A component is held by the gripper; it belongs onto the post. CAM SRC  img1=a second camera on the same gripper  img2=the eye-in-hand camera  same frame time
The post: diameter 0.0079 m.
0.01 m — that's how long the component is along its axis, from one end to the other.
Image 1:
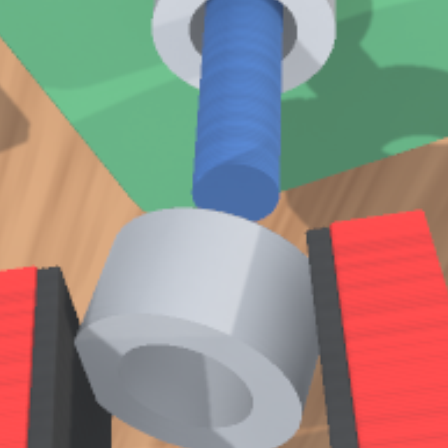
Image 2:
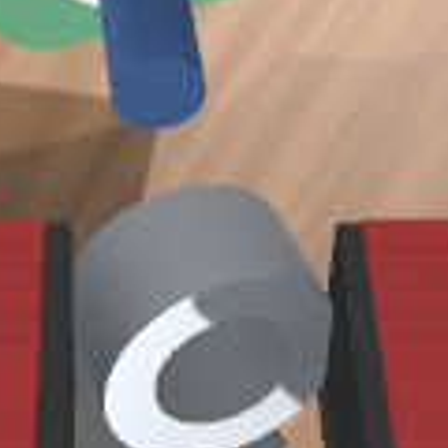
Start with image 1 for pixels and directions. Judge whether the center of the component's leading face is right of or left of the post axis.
Left
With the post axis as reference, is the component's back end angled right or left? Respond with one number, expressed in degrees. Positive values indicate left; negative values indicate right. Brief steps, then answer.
Leading end at [220, 279]
10 mm back along its center line: [186, 382]
If it were straight, that would be at [215, 380]
The difference has a component of 28.8 px left
At about 13.11 px/mm, that's 28.8 / 13.11 = 2.2 mm
Its back end leans asin(2.2 / 10) = 13° that way, so its leading end points right
Answer: 13
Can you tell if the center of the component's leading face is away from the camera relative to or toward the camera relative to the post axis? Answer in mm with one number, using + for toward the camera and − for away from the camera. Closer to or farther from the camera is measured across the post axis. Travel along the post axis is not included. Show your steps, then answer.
Image 1: leading end at [220, 279], post at [235, 194]
Image 2: leading end at [175, 272], post at [158, 93]
Let g be the gap along the axis, d the offset away from image 1's camera, and s the offset to the right in image 1
s ≈ -0.9 mm
In image 1 it looks 6.9 mm out along the axis: 0.73 g + 0.69 d = 6.9
In image 2 it looks 13.8 mm out along the axis: 0.67 g - 0.7 d - 0.24 s = 13.8
Solving: g = 14.6 mm, d = -5.4 mm
Answer: 5.4
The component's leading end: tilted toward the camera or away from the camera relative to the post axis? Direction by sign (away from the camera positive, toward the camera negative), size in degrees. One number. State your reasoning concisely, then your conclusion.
If it were straight, the component would be seen about 50° from end-on
It's seen about 56° from end-on
Its back end leans 56 - 50 = 6° away from the camera, so its leading end points toward the camera
Answer: -6
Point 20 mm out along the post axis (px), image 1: [227, 375]
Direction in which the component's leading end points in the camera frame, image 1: [0.30, -0.71, 0.64]
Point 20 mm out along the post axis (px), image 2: [187, 276]
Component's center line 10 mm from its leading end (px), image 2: [222, 366]
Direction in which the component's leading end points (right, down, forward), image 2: [-0.32, -0.58, 0.75]
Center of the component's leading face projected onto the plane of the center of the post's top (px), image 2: [155, 143]
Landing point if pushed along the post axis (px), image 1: [227, 151]
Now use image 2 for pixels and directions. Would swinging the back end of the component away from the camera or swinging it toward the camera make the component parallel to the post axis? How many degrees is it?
0°
